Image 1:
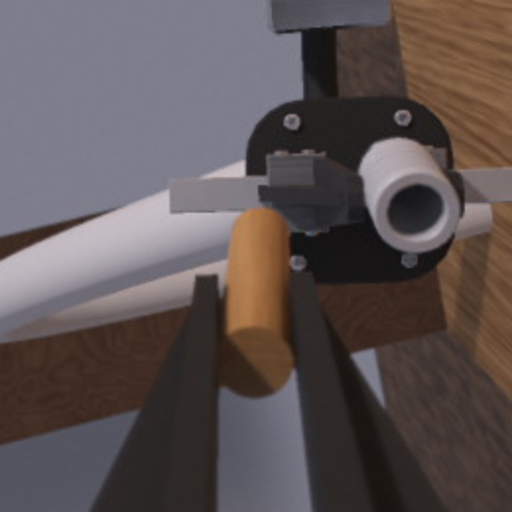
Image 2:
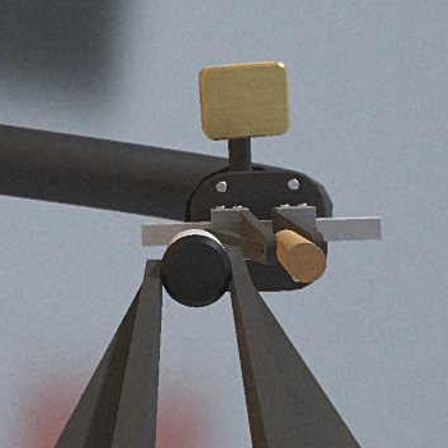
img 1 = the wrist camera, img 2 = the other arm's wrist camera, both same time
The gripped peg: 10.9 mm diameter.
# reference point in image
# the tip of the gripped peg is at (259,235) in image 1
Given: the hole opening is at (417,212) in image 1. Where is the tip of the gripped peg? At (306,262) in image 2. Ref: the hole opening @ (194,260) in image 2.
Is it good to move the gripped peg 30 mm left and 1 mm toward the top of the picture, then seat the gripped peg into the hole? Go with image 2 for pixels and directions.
No. Tilt the gripped peg's tail end 2 degrees left, pivoting on its tip. Then make that move, and slide it straight in.
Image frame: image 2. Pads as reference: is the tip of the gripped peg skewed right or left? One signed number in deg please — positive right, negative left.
-2
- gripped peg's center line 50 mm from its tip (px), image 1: (254,348)
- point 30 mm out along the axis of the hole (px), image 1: (447,270)
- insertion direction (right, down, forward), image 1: [0.05, -0.22, 0.97]
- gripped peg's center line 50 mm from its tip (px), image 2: (287,246)
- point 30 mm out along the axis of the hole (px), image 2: (193,251)
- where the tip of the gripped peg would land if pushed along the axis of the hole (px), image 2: (309,264)
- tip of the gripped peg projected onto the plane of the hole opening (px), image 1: (258,227)
